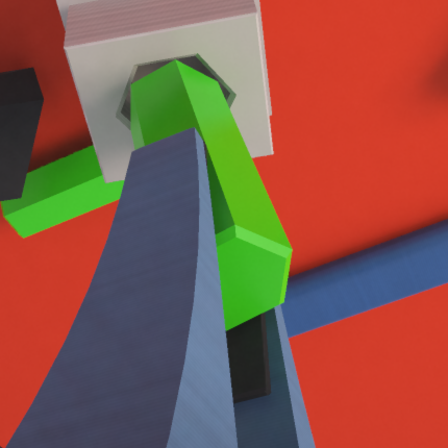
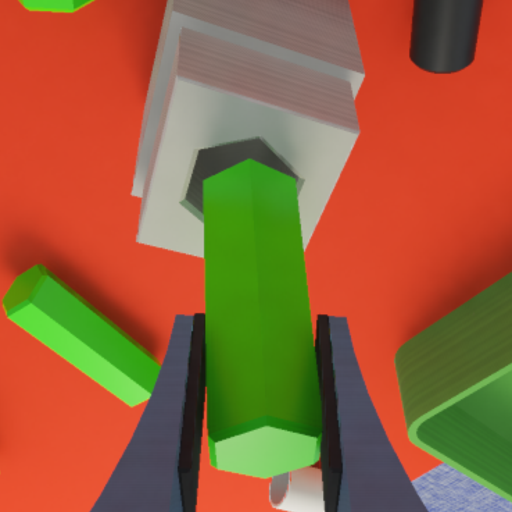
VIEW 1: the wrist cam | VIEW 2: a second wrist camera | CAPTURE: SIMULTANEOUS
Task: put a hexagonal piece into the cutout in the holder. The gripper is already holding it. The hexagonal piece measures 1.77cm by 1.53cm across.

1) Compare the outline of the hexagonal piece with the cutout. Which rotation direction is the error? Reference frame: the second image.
Counterclockwise

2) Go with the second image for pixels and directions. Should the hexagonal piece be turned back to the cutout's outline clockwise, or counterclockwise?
clockwise

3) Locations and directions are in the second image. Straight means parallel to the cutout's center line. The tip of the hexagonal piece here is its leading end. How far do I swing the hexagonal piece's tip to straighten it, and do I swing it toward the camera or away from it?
7°, away from the camera

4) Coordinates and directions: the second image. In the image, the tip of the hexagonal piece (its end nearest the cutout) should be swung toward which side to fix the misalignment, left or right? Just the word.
right

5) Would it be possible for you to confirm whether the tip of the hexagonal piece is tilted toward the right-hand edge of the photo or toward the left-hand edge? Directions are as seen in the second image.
It is tilted toward the left-hand edge.

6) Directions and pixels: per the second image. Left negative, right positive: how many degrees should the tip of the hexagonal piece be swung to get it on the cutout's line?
2°

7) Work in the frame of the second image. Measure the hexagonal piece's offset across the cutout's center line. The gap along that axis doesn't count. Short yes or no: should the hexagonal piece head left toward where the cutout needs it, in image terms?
Yes

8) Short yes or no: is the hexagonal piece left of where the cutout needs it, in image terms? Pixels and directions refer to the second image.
No

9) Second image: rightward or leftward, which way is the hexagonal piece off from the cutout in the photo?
rightward
